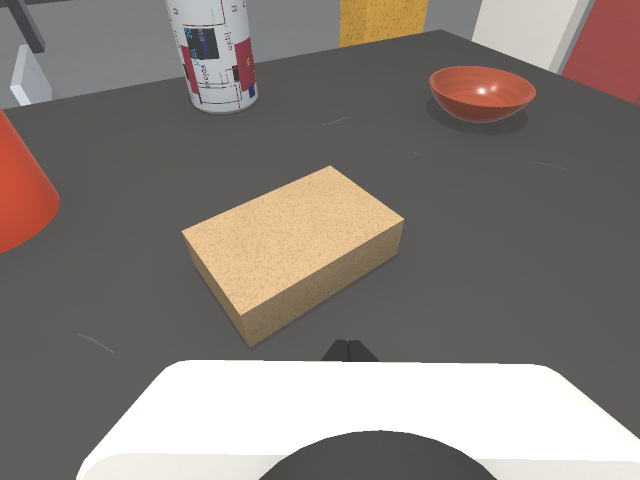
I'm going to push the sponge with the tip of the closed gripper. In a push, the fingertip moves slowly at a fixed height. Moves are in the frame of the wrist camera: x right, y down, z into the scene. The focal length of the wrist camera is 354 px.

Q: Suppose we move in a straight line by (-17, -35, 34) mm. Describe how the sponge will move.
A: It slides along with almost no turn.

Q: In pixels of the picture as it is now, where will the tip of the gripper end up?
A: (310, 261)
